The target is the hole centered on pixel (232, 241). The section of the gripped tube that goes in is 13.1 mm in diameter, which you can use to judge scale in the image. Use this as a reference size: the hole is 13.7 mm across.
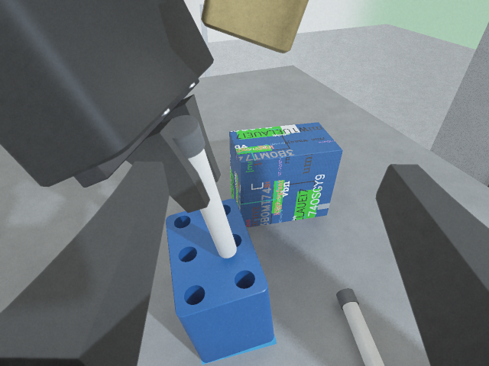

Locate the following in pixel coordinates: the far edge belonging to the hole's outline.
(230, 234)
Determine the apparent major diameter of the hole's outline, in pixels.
19 px
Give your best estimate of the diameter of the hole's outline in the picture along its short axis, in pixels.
14 px
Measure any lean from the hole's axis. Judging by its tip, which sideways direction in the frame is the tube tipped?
Right
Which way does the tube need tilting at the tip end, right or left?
Left
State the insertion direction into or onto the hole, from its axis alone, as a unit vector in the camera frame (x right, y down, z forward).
[0.13, 0.75, 0.65]
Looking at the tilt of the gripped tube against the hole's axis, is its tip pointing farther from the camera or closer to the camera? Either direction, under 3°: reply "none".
Farther
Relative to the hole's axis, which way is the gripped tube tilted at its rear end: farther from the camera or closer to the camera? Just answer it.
Closer
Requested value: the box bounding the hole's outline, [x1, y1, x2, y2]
[223, 233, 241, 248]
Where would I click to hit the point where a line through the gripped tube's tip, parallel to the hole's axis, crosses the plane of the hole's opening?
(228, 254)
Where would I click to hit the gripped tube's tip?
(227, 250)
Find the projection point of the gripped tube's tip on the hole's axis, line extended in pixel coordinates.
(231, 237)
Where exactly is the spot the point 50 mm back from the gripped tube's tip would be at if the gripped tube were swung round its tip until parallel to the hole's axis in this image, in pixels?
(214, 199)
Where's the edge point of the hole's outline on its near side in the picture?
(234, 248)
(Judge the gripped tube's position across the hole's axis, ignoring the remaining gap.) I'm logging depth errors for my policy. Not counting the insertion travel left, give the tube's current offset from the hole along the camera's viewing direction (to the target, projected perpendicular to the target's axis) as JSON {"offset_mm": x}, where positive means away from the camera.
{"offset_mm": -10.9}
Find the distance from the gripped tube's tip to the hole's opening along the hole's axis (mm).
4.6 mm
